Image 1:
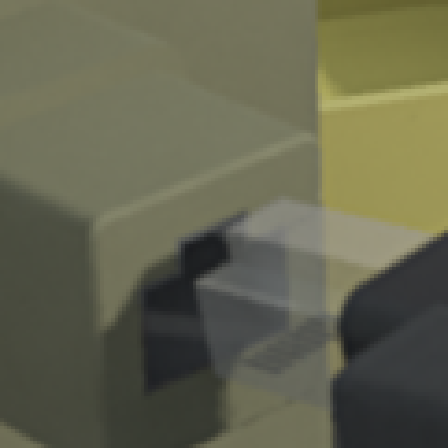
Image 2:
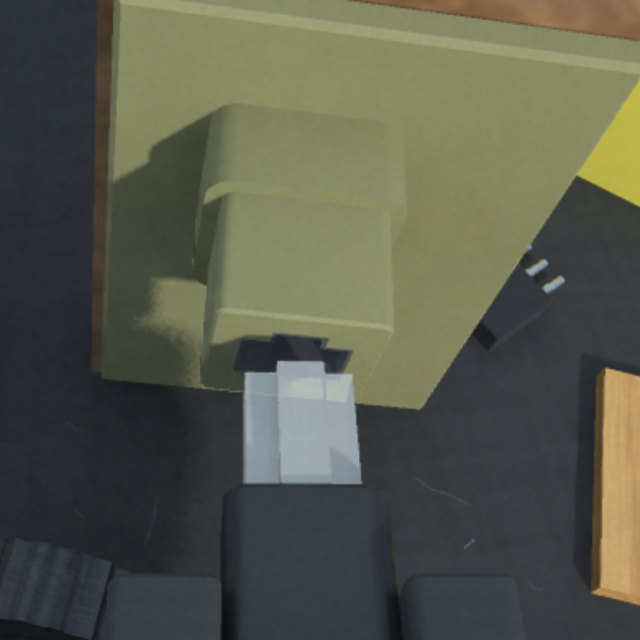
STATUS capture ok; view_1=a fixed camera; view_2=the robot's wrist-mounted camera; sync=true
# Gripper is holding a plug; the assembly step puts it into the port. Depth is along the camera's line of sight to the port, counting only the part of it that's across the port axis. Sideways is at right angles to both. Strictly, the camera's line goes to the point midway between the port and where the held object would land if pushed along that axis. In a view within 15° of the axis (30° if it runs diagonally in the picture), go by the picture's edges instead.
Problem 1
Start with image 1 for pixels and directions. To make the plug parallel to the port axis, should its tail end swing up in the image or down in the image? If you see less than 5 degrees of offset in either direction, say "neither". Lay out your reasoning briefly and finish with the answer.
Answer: Tip at (266, 290)
10 mm back along its center line: (376, 319)
If it were straight, that would be at (374, 341)
The difference has a component of 19.9 px up in the image
At about 16.13 px/mm, that's 19.9 / 16.13 = 1.2 mm
Its tail end leans asin(1.2 / 10) = 7° that way, so its tip points down in the image
So: down
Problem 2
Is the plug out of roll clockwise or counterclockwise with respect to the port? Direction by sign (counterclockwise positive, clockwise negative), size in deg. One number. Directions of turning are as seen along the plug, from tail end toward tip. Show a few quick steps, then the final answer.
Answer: Across its tip, its midline runs from (253, 228) to (280, 350)
Matched to the port, that would run from (258, 226) to (275, 353)
So it's rolled about 6° counterclockwise
So: 6
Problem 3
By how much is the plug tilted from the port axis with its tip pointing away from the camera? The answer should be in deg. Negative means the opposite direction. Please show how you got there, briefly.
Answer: If it were straight, the plug would be seen about 48° from end-on
It's seen about 45° from end-on
Its tail end leans 48 - 45 = 3° toward the camera, so its tip points away from the camera
So: 3
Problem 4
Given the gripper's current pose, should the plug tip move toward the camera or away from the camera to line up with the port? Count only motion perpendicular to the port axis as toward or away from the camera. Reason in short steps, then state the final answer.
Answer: Image 1: tip at (266, 290), port at (215, 309)
Image 2: tip at (296, 388), port at (291, 360)
Let g be the gap along the axis, d the offset away from image 1's camera, and s the offset downward in image 1
s ≈ -2.5 mm
In image 1 it looks 2.5 mm out along the axis: 0.73 g + 0.68 d + 0.01 s = 2.5
In image 2 it looks 0.6 mm across the axis (right is positive): 0.68 d - 0.73 s = 0.6
Solving: g = 5.1 mm, d = -1.8 mm
So: away
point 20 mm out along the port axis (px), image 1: (430, 413)
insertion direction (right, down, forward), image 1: [-0.65, -0.21, 0.73]
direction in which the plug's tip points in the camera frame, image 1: [-0.66, -0.07, 0.74]
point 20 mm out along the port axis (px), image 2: (288, 527)
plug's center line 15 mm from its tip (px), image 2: (302, 511)
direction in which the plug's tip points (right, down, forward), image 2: [-0.02, -0.78, 0.62]
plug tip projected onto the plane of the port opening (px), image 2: (297, 347)
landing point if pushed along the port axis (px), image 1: (214, 265)
